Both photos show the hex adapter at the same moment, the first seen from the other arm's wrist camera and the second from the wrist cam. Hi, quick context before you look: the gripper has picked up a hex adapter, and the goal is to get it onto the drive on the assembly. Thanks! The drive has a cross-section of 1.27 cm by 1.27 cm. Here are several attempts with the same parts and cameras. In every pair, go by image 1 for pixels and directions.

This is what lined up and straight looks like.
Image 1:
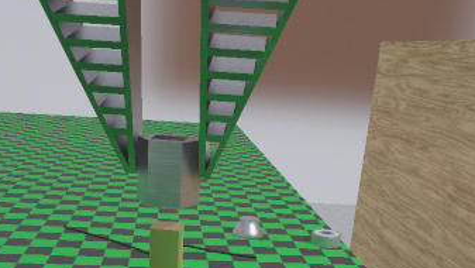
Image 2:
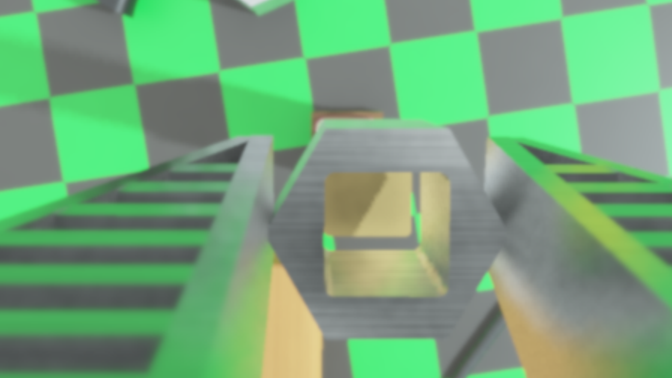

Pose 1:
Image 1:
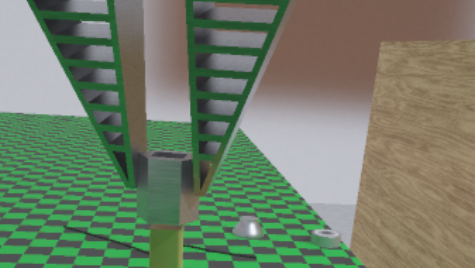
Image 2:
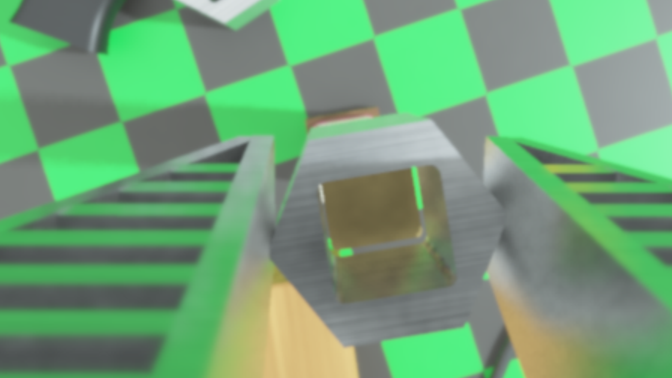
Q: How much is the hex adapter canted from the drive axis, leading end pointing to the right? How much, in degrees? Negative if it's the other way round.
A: 0.0
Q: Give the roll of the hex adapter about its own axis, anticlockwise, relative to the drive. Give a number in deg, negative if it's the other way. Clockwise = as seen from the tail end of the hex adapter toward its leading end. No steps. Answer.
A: 0.0
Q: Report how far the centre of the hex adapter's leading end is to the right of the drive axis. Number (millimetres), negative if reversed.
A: 0
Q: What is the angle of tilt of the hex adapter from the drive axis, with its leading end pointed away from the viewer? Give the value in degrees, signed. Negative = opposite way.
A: 0.0
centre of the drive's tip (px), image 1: [167, 225]
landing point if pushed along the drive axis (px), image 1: [167, 225]

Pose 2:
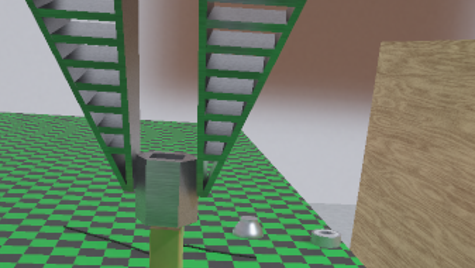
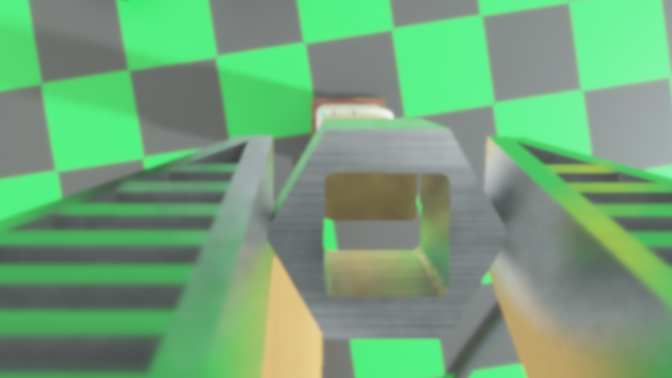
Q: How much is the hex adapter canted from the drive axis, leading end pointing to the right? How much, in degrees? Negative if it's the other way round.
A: 0.0
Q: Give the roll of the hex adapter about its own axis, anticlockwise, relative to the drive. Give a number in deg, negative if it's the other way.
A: 0.0
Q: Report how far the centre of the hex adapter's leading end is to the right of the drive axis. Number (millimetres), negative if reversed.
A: -1
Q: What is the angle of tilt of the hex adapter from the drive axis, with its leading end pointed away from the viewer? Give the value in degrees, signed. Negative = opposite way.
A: 0.1
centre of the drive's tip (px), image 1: [167, 225]
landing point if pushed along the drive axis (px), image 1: [165, 227]

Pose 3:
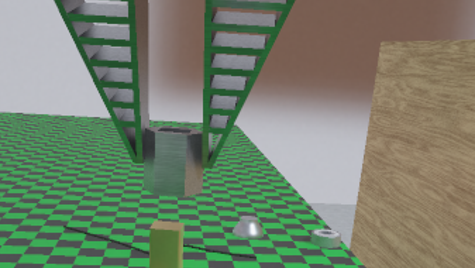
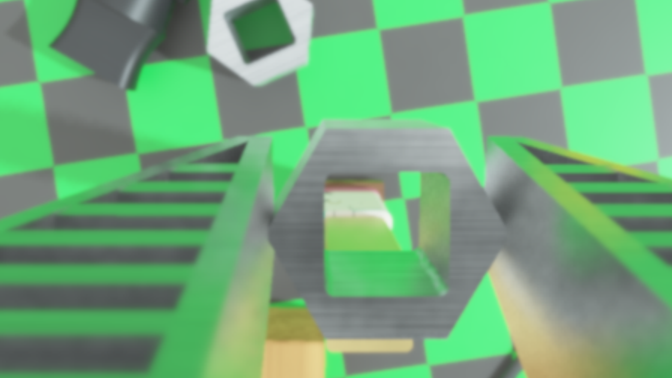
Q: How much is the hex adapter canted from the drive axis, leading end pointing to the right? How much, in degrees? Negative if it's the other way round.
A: -0.4
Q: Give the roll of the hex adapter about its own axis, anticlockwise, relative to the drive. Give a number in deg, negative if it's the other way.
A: 0.0
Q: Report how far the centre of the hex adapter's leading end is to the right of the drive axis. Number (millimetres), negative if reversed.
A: 2
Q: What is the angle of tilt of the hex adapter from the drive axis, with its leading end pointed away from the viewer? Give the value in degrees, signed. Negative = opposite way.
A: 0.2
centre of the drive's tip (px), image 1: [167, 225]
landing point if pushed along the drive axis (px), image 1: [172, 215]

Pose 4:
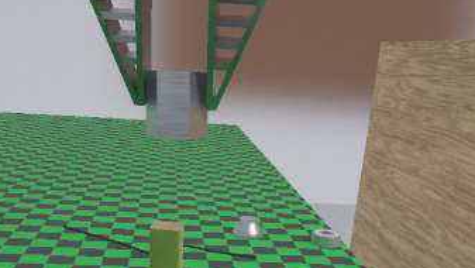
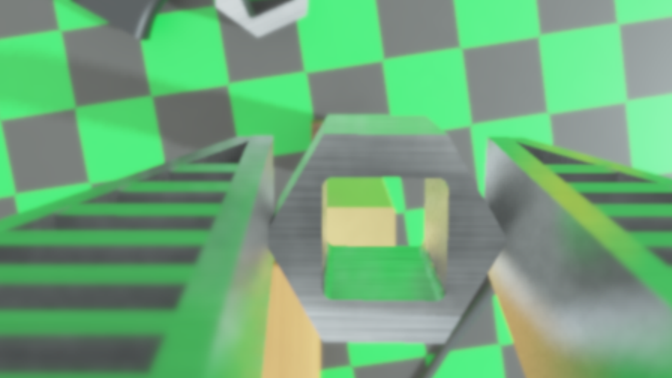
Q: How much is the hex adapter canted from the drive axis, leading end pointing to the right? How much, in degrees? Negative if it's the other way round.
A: 1.3
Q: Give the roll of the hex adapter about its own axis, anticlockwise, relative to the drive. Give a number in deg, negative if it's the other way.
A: 0.0
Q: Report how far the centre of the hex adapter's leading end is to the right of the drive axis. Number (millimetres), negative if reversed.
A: 3
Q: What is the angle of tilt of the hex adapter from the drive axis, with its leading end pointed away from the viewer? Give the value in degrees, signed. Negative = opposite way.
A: -2.9
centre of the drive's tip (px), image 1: [167, 225]
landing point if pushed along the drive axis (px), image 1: [174, 216]
